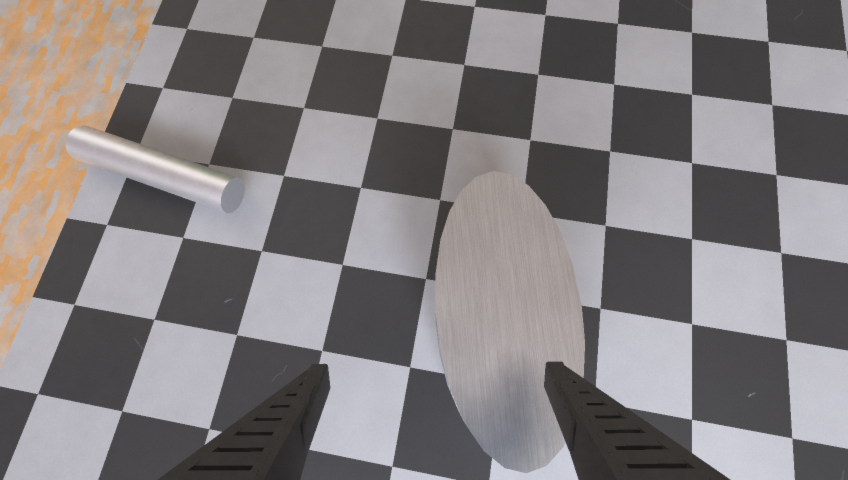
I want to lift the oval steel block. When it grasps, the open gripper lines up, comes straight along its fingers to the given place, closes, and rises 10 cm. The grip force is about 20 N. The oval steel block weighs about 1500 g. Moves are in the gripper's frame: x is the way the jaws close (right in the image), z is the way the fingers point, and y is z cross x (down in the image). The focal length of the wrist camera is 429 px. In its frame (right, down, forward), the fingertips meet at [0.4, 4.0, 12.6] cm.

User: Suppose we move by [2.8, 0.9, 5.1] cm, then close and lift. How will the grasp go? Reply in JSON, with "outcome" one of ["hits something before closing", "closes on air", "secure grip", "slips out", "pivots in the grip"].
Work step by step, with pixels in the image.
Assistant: Open fingertips: [425, 318] and [579, 316]
Their height above the table: 2.3 cm
Way in: clear.
The fingers overlap it by 2.4 cm from their tips.
Width at the pads: 5.3 cm
Once gripped, the pads press on it head-on.
Weight: about 1500 g
Center of mass: [500, 313]
The pads can hold that.
Answer: {"outcome": "secure grip"}
